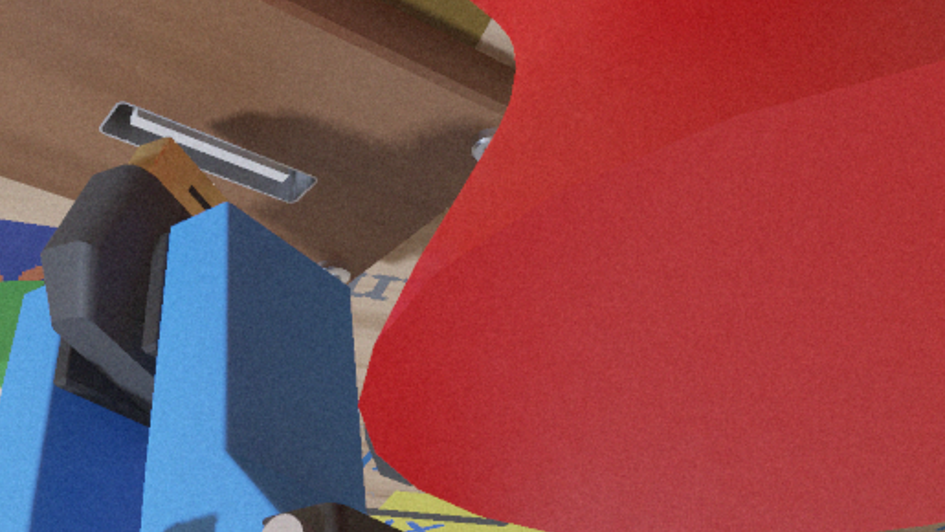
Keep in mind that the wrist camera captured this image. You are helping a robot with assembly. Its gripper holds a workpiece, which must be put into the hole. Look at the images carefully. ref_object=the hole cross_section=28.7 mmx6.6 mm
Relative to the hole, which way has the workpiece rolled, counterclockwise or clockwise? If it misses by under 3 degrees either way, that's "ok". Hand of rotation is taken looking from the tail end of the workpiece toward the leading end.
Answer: Clockwise

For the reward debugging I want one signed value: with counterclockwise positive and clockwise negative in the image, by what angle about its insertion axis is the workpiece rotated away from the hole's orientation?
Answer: -19.7°

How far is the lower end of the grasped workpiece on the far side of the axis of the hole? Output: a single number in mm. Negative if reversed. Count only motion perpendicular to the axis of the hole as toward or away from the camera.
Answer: -1

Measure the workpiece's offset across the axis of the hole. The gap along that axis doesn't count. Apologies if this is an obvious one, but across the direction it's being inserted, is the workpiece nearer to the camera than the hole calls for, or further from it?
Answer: nearer

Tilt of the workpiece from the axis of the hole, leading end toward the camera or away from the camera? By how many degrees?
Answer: Away, 3.4 degrees

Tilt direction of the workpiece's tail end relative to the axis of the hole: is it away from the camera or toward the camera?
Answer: Toward

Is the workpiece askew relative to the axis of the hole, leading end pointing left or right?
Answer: Right

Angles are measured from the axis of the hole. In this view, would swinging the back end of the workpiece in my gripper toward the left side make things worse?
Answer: Yes
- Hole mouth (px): (212, 155)
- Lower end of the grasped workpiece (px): (226, 219)
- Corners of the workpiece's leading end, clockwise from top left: (137, 145), (170, 134), (307, 287), (273, 294)
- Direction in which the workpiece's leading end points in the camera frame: [0.32, -0.74, 0.59]
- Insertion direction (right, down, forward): [-0.01, -0.85, 0.53]
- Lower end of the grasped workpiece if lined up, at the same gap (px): (207, 221)
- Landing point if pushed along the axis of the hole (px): (230, 154)
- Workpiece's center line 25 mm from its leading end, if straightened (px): (214, 403)
